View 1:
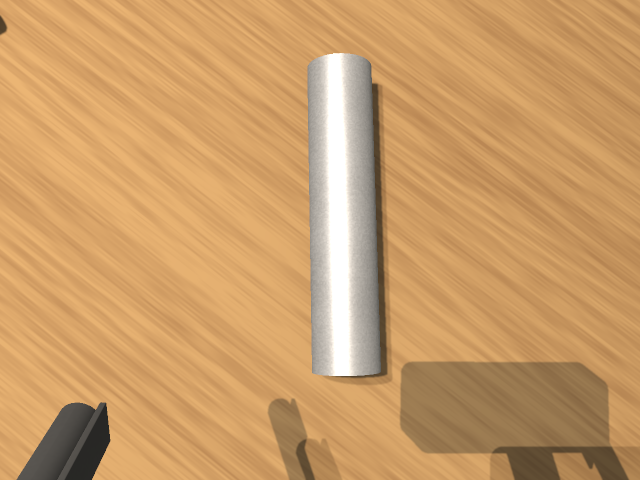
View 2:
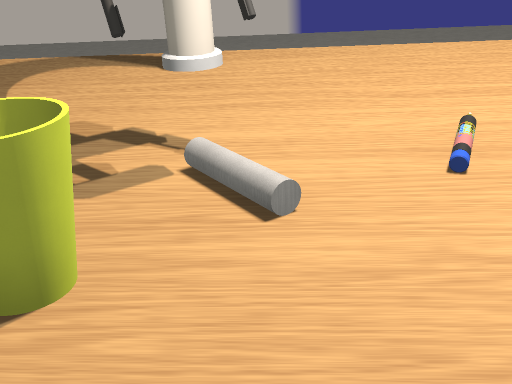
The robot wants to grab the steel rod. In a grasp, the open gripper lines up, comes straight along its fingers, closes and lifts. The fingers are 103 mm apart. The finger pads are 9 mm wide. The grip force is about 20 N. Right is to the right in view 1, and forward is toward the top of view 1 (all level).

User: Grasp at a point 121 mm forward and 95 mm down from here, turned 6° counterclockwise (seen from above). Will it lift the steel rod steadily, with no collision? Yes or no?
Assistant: No
